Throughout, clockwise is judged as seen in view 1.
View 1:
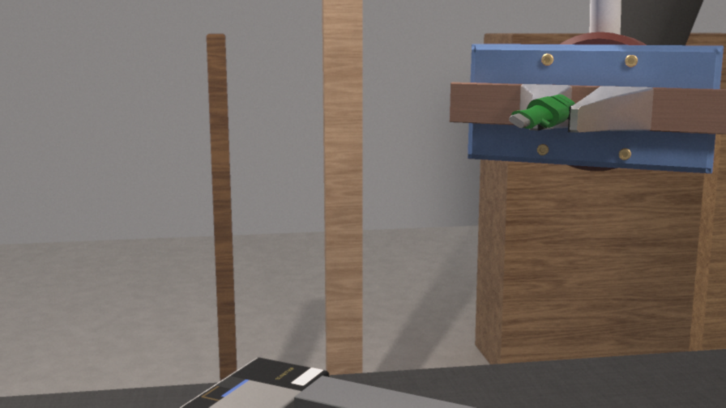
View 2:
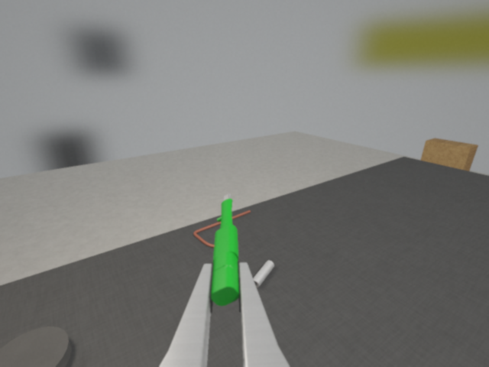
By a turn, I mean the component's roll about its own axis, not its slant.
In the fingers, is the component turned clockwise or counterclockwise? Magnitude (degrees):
Clockwise, 30 deg

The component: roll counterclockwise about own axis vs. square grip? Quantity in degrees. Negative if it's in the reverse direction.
-30
